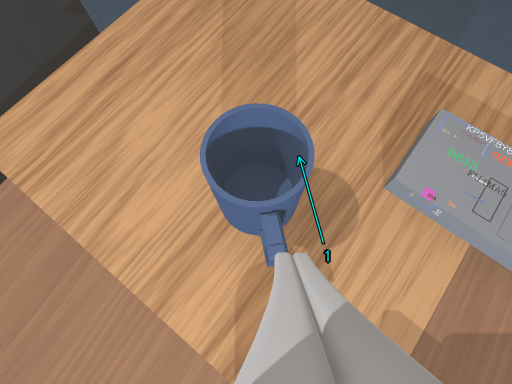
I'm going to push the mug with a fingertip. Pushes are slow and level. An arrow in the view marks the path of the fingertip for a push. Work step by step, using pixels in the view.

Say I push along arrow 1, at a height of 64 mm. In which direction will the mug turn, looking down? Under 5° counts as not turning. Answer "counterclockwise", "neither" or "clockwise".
Center of mass: (259, 189)
Path: (323, 243) to (299, 156)
Looking along the push, its line passes 29 mm right of the center of mass.
Pushing on the right turns it counterclockwise.
Answer: counterclockwise
